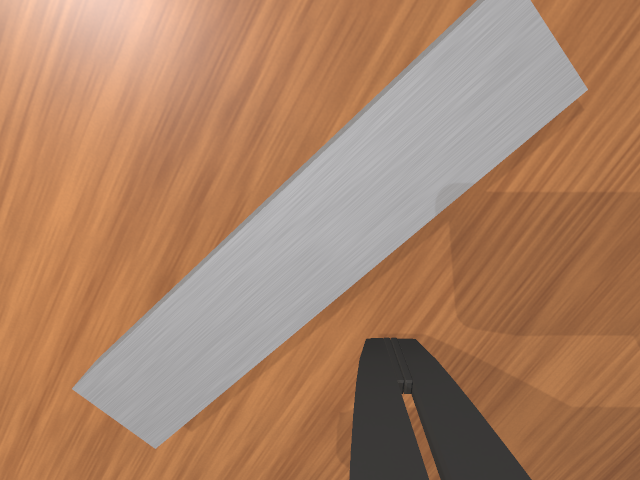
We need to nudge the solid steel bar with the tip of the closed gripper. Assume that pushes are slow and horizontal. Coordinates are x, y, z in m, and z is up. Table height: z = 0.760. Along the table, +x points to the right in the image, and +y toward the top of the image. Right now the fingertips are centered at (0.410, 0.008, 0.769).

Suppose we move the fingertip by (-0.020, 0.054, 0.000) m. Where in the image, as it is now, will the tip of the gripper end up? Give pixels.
(332, 187)

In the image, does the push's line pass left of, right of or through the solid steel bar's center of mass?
Right of it

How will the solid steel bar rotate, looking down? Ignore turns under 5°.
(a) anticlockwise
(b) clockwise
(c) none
a

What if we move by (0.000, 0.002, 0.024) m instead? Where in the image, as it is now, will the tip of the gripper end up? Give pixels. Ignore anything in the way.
(406, 386)

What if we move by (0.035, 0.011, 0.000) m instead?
(495, 314)

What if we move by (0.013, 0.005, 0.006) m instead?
(435, 338)
